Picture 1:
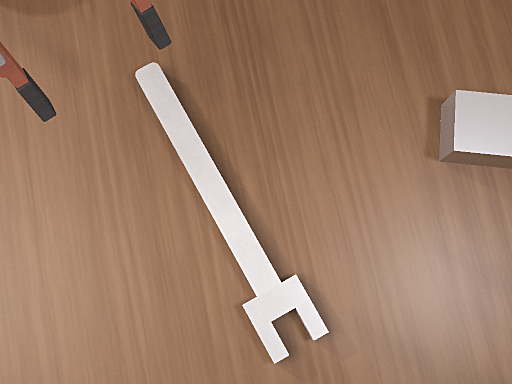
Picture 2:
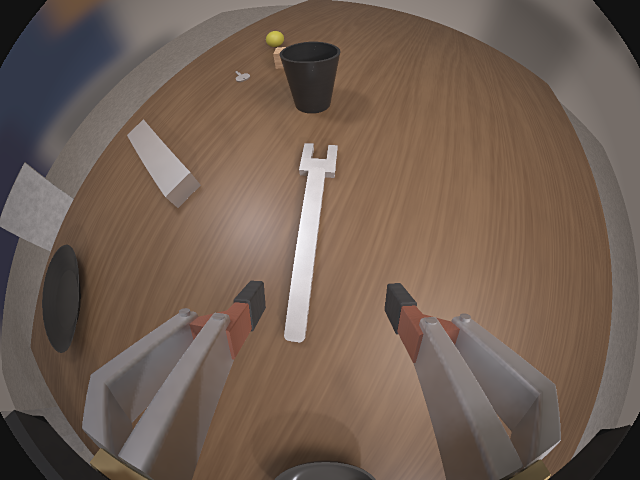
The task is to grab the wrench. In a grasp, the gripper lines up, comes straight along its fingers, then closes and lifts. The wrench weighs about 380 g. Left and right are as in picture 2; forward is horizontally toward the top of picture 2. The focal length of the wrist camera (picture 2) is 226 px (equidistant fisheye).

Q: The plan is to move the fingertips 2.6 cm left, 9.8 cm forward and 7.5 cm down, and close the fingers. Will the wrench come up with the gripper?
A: No
